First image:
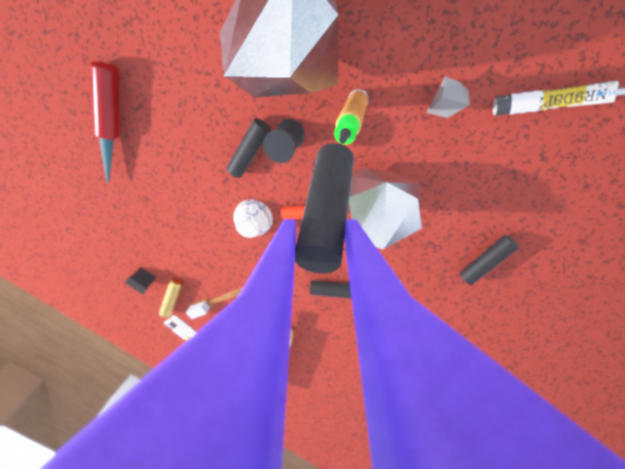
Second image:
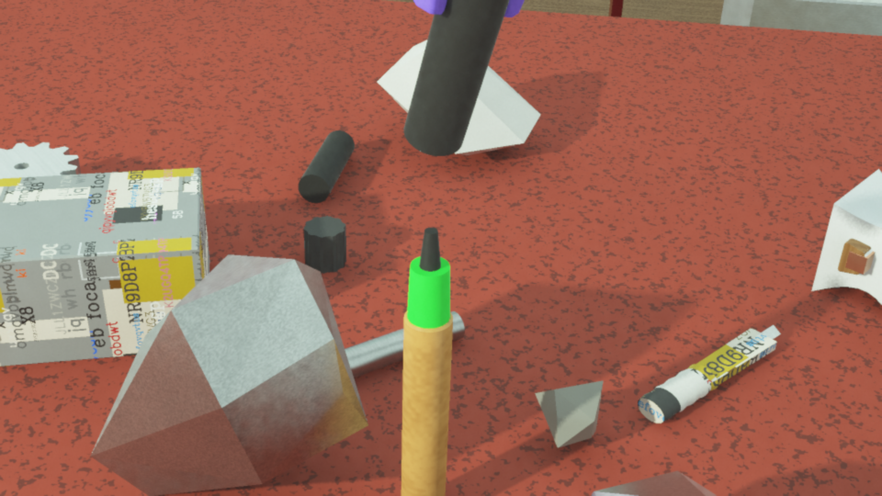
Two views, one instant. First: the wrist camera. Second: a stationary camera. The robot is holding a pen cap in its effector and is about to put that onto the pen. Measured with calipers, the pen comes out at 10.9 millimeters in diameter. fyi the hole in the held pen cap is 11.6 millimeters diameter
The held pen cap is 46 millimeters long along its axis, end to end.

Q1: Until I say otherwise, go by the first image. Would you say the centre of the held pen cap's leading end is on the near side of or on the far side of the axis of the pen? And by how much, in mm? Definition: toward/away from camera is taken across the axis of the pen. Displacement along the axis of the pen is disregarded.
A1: 0 mm
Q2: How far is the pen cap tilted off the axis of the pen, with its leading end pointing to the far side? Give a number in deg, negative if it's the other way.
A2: -18
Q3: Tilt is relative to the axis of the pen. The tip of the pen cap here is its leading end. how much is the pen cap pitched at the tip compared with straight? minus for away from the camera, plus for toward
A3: +18°
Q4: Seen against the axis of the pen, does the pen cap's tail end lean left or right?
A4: right
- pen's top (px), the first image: (342, 139)
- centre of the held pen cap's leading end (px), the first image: (335, 158)
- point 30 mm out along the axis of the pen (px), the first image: (333, 163)
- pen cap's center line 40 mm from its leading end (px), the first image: (320, 244)
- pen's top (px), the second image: (431, 230)
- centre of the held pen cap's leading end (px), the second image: (433, 135)
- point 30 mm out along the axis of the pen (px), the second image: (434, 116)
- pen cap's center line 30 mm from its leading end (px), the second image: (464, 31)
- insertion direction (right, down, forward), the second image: [-0.03, 0.85, 0.52]
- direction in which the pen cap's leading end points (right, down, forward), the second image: [-0.22, 0.65, 0.73]
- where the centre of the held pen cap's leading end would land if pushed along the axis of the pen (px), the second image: (430, 229)
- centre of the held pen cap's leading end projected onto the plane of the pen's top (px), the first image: (342, 139)
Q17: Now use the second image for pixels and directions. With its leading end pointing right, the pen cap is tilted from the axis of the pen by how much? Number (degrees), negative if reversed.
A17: -11
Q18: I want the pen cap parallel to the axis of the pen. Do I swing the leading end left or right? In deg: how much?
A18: right, 11 deg
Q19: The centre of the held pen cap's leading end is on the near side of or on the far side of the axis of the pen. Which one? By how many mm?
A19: 0 mm
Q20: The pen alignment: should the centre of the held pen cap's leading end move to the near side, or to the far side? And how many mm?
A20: 0 mm
